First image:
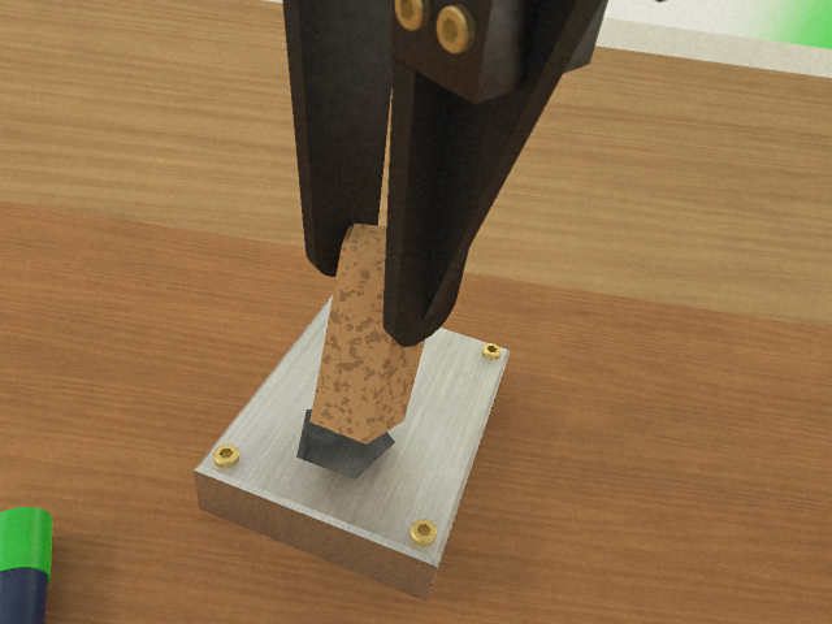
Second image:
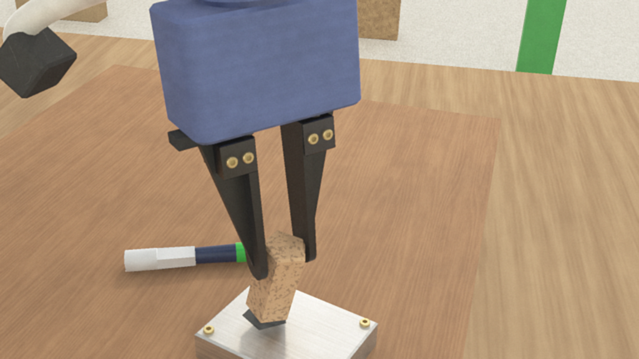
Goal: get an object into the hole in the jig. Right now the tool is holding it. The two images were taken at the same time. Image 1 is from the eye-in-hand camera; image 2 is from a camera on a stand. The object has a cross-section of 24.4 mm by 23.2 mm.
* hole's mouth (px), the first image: [343, 436]
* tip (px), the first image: [354, 415]
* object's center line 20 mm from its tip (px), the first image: [368, 348]
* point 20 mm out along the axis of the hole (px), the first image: [349, 382]
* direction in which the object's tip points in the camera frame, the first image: [-0.22, 0.88, 0.42]
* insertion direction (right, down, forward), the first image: [-0.14, 0.77, 0.62]
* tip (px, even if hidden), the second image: [268, 308]
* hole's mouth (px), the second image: [266, 314]
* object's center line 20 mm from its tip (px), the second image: [275, 283]
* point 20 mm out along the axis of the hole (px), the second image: [265, 286]
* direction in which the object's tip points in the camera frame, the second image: [-0.23, 0.77, 0.59]
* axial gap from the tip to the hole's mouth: 6.6 mm
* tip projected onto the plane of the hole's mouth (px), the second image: [268, 317]
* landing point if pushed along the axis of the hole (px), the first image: [352, 432]
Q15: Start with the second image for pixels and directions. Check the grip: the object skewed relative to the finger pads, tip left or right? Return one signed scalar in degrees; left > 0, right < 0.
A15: +9
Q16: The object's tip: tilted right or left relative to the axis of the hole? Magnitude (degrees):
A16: 11° left
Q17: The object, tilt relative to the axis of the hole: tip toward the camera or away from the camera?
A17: away
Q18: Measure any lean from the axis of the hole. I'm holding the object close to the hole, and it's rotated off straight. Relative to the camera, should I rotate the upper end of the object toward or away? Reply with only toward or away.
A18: away
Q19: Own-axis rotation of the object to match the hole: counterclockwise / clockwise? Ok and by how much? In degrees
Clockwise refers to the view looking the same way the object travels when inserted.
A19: 2° counterclockwise
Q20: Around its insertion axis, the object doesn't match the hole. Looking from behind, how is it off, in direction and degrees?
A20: Clockwise by 2°
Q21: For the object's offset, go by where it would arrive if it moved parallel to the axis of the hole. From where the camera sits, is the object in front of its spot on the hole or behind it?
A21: in front
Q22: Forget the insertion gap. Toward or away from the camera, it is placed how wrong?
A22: Too much toward the camera
